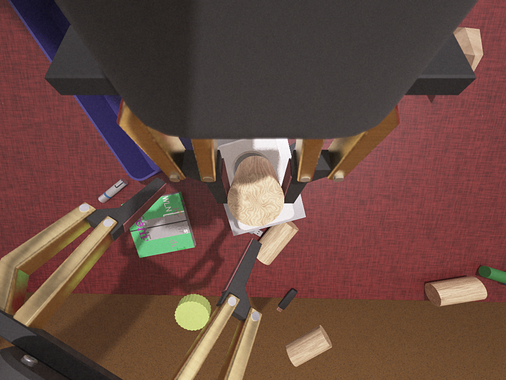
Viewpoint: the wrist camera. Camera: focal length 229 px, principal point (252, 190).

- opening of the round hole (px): (251, 171)
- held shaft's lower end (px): (255, 175)
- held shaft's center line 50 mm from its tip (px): (255, 193)
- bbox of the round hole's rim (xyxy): [233, 153, 269, 188]
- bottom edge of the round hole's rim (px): (251, 189)
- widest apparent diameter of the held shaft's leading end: 39 px
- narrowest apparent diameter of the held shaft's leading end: 37 px
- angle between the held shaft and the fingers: 40°
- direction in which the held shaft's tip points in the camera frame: [0.01, -0.29, 0.96]
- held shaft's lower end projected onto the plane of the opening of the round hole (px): (255, 171)
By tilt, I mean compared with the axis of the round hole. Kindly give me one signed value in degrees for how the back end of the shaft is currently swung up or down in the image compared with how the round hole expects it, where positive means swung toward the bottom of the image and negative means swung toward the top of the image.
+4°
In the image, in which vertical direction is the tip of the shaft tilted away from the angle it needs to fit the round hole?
Up
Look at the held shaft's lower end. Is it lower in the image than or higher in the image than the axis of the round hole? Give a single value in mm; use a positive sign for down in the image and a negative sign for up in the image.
0.4
